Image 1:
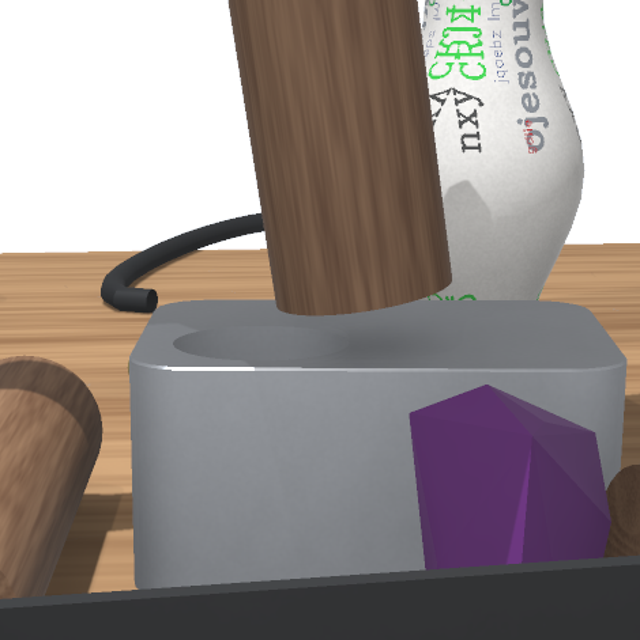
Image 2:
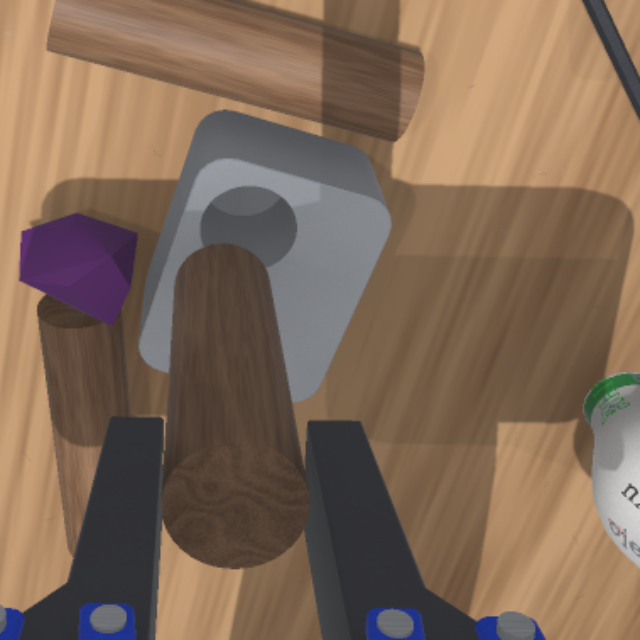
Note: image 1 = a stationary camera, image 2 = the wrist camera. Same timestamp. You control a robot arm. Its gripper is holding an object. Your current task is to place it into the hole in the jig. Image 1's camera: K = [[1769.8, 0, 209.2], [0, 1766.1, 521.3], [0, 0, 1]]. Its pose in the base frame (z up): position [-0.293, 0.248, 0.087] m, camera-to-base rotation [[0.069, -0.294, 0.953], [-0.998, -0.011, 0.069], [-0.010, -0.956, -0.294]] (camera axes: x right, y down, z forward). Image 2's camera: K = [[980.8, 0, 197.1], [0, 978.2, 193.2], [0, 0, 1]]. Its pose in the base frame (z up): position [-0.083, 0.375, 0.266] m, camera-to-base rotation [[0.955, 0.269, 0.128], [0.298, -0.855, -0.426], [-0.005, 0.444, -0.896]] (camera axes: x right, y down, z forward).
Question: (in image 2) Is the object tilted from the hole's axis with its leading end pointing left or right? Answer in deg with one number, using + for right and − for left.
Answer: -1
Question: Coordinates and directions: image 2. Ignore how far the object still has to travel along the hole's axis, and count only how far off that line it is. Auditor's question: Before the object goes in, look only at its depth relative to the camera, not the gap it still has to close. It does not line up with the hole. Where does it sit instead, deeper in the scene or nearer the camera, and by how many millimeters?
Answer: Deeper in the scene, 13.1 mm
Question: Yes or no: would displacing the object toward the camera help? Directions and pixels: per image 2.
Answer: Yes
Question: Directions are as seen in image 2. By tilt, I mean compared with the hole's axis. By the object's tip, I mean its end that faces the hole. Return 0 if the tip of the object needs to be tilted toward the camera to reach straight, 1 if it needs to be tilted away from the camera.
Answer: 0
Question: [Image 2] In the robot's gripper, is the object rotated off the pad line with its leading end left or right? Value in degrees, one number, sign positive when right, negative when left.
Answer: 0
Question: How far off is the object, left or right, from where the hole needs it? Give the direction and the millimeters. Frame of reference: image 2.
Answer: 7.9 mm left
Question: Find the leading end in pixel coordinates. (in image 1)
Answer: [363, 291]
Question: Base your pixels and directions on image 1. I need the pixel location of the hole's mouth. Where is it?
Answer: [260, 342]
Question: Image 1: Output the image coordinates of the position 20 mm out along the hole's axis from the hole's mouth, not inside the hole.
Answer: [260, 207]
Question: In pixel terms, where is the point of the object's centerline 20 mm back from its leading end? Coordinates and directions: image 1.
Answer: [344, 154]
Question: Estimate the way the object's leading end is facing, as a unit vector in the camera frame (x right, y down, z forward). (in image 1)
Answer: [0.17, 0.93, 0.32]
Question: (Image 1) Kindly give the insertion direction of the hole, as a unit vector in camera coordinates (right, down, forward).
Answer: [0.01, 0.96, 0.29]
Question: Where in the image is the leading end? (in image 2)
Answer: [222, 288]
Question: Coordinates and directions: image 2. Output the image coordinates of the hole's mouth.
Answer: [248, 229]
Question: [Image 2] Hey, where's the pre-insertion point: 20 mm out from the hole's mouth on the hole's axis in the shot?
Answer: [251, 267]
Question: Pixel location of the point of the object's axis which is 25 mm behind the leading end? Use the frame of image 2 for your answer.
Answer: [224, 328]
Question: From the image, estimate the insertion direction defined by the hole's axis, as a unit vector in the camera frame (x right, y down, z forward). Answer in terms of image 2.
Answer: [0.01, -0.44, 0.90]
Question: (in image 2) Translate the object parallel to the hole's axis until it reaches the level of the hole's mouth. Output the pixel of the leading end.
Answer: [221, 272]
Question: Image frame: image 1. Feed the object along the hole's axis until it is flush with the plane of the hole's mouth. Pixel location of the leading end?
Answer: [362, 346]
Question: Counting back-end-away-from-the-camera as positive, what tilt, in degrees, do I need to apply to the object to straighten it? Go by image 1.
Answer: 2 degrees
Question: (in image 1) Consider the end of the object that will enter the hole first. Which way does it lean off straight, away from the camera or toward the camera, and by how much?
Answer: Away from the camera, 2°
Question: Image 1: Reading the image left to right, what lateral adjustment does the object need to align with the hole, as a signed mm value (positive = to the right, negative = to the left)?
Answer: -15.0 mm
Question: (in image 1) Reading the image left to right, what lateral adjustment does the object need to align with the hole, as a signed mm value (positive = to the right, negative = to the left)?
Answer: -15.0 mm
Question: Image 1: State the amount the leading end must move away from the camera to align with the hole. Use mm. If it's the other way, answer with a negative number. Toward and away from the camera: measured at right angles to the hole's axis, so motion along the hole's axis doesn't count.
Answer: 2.8
